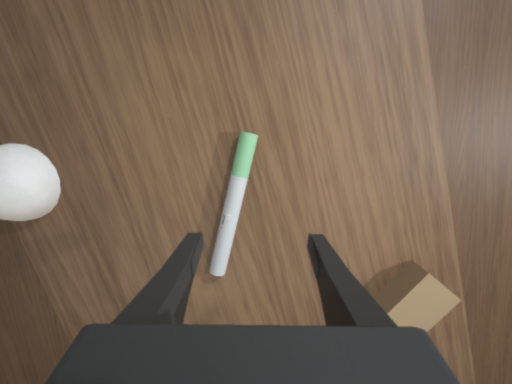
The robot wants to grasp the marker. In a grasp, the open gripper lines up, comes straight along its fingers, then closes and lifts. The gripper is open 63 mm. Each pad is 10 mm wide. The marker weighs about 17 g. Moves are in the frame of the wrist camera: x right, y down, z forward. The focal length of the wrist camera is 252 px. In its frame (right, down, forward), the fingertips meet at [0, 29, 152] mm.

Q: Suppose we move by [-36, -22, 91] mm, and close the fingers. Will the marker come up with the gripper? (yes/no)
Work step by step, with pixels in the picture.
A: Open fingertips: [185, 198] and [250, 199]
Their height above the table: 5 mm
Way in: clear.
The fingers overlap it by 13 mm from their tips.
Width at the pads: 16 mm
Once gripped, the pads press on it about 5° from head-on.
Weight: about 17 g
Center of mass: [232, 205]
The pads can hold that.
Answer: yes
